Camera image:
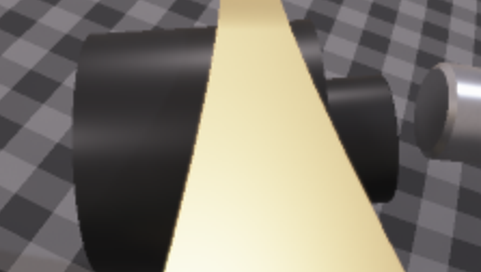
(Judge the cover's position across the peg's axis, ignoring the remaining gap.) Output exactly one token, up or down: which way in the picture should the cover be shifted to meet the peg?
up
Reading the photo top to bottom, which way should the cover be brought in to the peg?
Toward the top
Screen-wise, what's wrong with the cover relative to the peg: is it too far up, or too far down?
It's too far down on the screen.
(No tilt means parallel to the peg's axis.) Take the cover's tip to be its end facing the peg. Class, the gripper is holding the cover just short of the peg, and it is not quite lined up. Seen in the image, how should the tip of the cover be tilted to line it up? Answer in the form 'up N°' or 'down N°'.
down 12°
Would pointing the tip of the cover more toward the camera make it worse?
Yes
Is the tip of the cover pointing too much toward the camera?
Yes
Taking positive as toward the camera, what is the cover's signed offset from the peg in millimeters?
-6 mm
